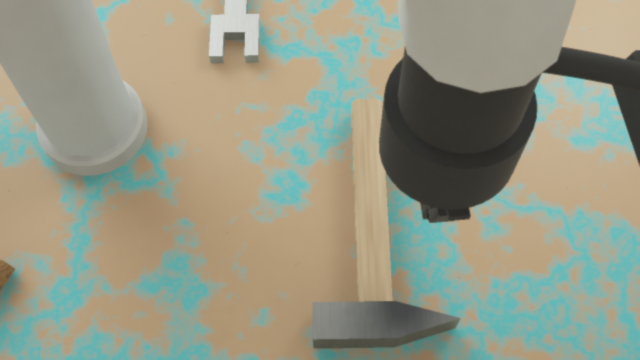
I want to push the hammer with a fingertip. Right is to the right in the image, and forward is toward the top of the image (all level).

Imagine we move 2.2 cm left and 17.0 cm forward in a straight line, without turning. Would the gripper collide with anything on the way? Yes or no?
No
